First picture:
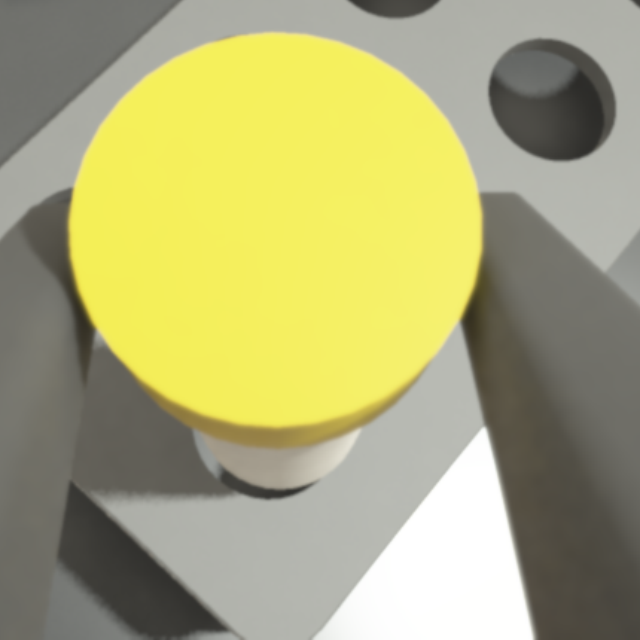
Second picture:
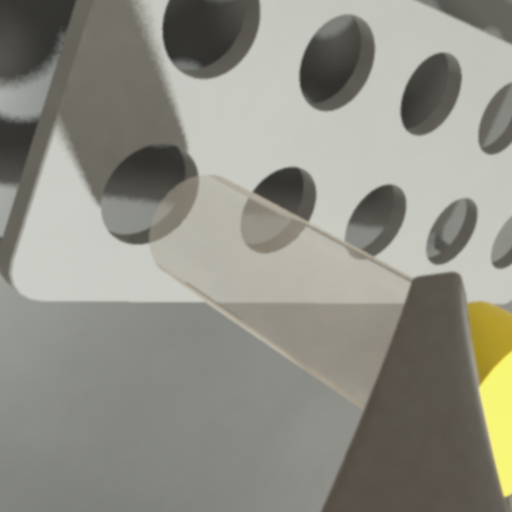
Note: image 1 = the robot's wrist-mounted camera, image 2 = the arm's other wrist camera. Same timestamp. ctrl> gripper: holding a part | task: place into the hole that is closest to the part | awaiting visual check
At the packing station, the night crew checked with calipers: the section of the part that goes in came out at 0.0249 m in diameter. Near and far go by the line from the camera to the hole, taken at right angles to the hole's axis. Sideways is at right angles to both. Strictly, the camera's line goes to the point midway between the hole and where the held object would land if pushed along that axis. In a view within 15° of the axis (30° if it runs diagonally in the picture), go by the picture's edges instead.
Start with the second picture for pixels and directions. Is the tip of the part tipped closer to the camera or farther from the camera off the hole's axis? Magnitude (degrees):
farther, 9 degrees

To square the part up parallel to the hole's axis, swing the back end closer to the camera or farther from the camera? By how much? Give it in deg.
farther, 9 degrees

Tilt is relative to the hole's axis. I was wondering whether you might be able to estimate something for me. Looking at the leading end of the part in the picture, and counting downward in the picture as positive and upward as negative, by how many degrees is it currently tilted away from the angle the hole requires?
+4°

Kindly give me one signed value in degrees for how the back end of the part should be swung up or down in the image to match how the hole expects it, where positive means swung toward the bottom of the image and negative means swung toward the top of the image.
+4°

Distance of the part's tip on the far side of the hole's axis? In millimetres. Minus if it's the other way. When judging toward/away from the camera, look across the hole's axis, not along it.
-1.0

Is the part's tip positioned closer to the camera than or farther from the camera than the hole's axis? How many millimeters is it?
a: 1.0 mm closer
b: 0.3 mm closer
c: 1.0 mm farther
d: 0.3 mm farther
a

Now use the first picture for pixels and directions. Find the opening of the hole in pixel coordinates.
(268,421)

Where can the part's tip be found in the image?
(279,405)

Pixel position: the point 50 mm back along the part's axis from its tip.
(277,339)

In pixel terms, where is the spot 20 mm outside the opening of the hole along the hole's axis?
(288,404)

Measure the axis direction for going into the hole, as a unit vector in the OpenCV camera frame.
[-0.14, 0.30, 0.94]

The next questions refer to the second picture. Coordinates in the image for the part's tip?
(198,228)

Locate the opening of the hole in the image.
(151,195)

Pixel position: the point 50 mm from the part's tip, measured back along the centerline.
(344,315)

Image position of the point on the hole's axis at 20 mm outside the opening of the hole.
(204,235)

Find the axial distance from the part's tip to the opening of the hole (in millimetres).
18.4 mm

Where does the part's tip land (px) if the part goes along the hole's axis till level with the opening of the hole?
(150,191)

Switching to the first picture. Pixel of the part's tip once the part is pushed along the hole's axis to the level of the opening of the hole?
(262,420)

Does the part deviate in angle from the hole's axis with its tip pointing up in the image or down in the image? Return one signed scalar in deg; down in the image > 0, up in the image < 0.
0
